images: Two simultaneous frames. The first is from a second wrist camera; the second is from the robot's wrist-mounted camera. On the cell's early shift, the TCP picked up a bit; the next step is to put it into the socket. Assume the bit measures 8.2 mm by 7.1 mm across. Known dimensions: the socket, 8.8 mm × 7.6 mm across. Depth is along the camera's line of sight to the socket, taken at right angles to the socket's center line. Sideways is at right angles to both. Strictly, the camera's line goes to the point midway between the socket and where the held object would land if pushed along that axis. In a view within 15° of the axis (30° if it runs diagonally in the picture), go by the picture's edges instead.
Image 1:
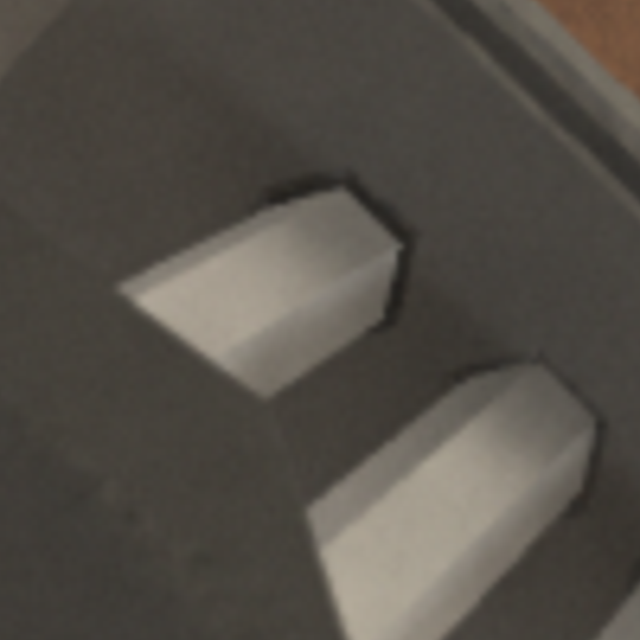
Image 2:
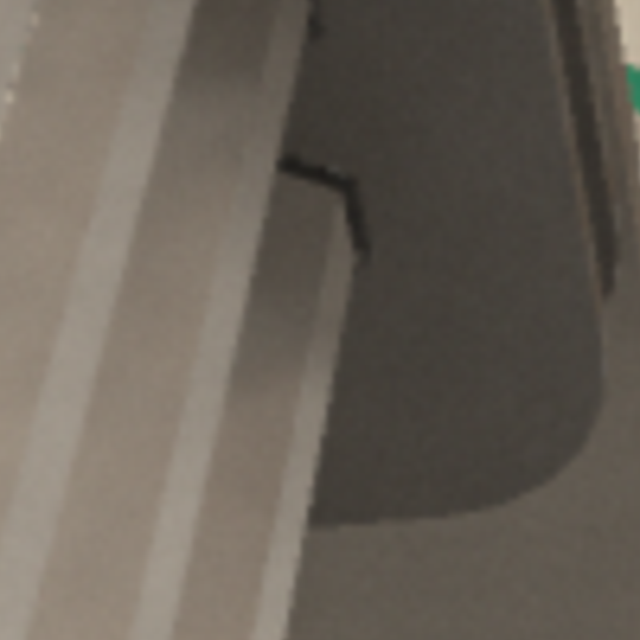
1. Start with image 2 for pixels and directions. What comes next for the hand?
It's lined up and straight, so guide it straight in.
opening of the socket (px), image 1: [327, 257]
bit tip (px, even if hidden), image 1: [328, 262]
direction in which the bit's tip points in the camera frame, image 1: [0.33, -0.13, 0.93]
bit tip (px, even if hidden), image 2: [275, 225]
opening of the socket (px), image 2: [274, 227]
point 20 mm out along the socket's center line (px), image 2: [215, 500]
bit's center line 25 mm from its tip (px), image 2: [199, 575]
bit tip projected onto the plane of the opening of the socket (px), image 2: [275, 224]
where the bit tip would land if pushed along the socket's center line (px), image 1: [328, 261]
